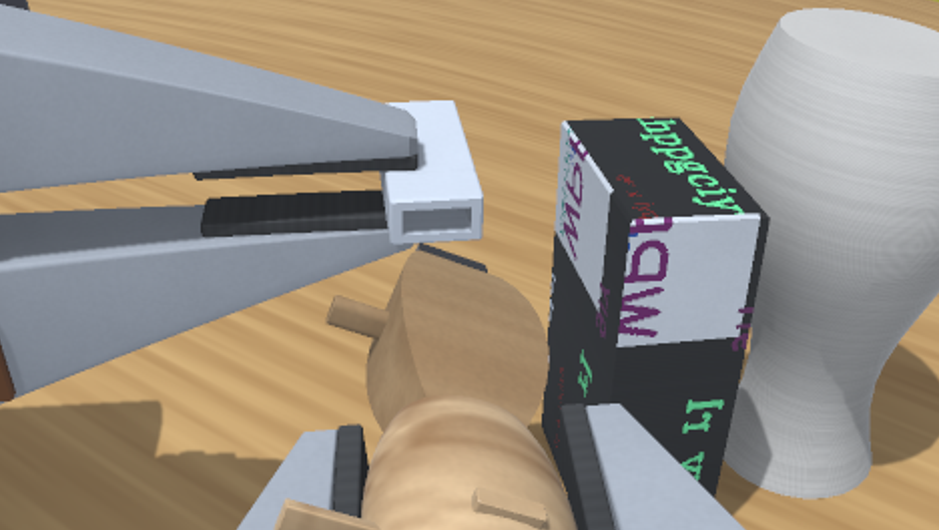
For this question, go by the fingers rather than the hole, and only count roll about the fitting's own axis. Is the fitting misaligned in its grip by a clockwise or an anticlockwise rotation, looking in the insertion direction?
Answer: Clockwise
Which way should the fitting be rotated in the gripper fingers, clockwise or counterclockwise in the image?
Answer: Counterclockwise
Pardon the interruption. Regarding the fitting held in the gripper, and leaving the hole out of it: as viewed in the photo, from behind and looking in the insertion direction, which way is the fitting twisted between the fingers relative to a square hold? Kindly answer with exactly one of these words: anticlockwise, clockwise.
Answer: clockwise
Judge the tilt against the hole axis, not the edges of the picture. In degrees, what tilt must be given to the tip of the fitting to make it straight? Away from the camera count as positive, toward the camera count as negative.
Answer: -7°
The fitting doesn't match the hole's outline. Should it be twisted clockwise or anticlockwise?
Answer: anticlockwise
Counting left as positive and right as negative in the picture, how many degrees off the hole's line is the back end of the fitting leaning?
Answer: 4°
